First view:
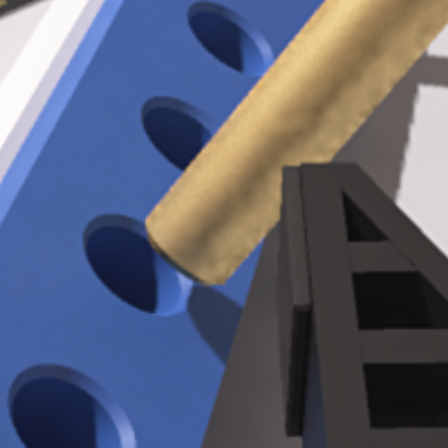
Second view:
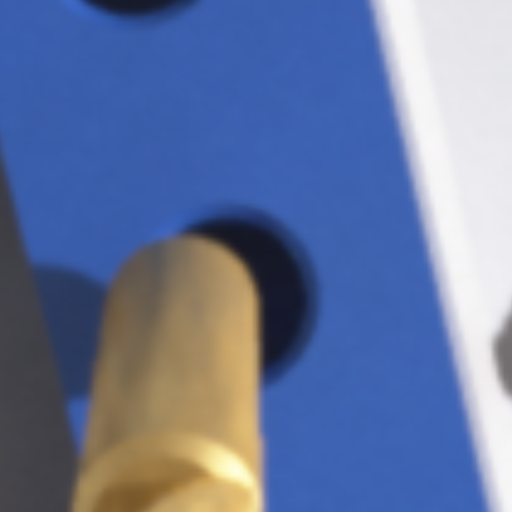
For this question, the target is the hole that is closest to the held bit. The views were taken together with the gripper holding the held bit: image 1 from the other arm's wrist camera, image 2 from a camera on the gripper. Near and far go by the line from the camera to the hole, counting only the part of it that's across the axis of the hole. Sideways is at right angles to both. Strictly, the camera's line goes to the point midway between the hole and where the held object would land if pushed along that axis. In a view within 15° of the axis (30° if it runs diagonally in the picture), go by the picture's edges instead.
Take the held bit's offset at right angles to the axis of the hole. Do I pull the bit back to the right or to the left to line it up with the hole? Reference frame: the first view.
left
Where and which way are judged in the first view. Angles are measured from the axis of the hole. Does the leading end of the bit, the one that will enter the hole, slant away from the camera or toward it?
toward
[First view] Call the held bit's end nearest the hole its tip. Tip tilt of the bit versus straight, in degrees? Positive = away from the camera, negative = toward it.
-17°
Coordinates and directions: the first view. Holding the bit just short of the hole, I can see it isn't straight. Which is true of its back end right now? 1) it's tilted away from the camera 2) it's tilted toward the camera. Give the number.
1
